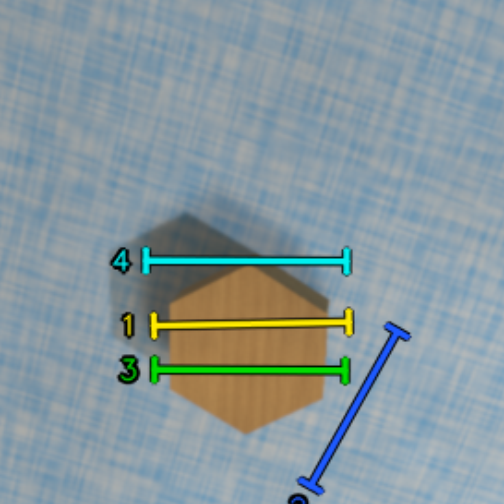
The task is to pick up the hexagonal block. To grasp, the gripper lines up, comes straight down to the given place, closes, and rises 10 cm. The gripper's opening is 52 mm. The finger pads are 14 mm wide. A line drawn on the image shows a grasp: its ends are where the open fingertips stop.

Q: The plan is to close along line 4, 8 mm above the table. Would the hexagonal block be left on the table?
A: Yes
